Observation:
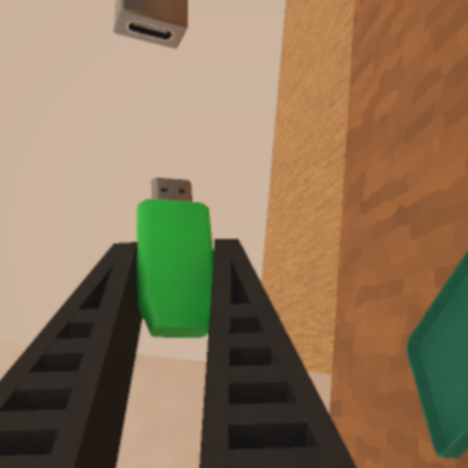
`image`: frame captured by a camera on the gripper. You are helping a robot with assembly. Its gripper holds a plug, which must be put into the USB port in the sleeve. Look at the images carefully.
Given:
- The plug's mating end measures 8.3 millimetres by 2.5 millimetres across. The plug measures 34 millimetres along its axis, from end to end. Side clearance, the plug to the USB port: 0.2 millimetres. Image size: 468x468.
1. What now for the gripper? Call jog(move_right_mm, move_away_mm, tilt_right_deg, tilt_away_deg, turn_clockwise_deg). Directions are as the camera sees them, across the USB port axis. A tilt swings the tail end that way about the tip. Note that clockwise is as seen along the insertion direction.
jog(-4.9, -16.8, -3, 11, 8)
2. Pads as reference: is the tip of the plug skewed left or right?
left
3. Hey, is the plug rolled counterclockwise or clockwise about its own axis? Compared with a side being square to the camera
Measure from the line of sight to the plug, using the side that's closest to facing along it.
clockwise
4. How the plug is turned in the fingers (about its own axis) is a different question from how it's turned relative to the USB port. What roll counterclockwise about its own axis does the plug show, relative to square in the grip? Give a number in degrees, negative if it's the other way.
-17
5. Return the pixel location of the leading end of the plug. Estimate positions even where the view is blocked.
[171, 181]
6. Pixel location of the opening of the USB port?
[150, 30]
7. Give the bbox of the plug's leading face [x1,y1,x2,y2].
[150, 176, 191, 186]
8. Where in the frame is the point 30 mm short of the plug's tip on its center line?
[178, 313]
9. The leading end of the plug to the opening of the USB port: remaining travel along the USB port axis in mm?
24 mm
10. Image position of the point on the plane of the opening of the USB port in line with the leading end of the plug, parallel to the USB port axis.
[172, 85]
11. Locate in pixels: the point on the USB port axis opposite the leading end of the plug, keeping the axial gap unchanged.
[146, 135]
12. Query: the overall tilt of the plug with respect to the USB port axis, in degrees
12°
